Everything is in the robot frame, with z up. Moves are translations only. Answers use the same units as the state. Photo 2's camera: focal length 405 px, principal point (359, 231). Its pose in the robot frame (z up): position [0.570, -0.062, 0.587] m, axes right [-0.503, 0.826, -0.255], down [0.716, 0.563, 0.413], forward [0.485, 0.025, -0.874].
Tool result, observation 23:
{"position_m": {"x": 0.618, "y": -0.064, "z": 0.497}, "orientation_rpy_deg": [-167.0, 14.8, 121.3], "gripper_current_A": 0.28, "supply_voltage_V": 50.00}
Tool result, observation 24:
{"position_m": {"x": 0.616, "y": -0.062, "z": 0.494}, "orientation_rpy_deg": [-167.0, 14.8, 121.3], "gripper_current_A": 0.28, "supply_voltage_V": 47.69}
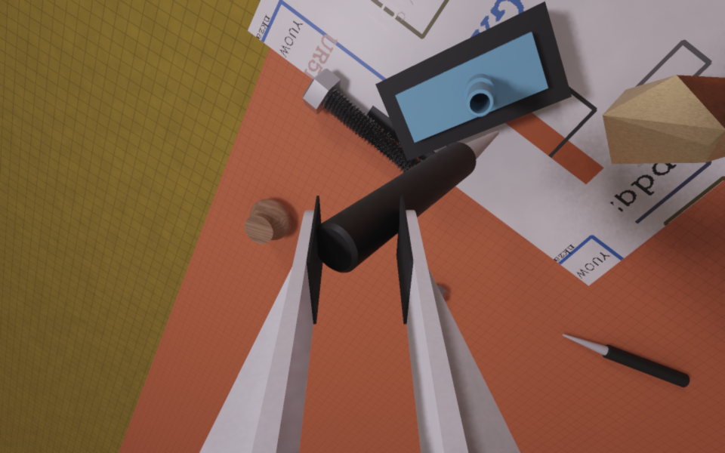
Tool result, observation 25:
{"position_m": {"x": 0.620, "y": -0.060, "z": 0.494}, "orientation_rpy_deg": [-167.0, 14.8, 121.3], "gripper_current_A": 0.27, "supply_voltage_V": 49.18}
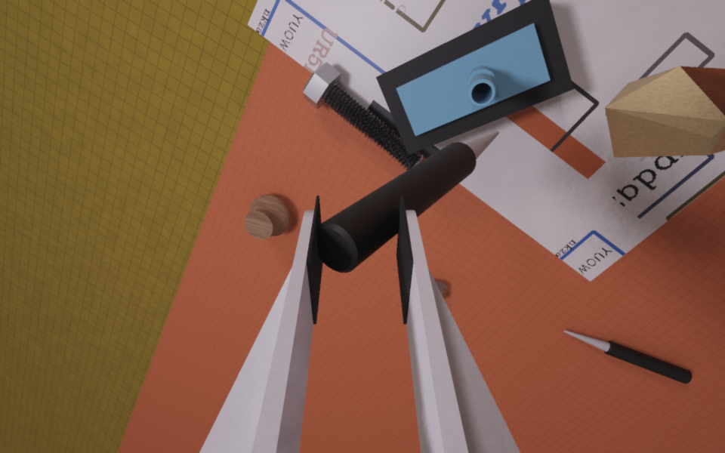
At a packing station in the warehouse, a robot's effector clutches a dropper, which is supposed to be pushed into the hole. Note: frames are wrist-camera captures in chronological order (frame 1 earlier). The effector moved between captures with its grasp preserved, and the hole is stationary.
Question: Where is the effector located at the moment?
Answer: {"x": 0.620, "y": -0.060, "z": 0.494}
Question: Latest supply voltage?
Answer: 49.18 V
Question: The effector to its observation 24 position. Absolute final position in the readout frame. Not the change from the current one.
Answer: {"x": 0.616, "y": -0.062, "z": 0.494}
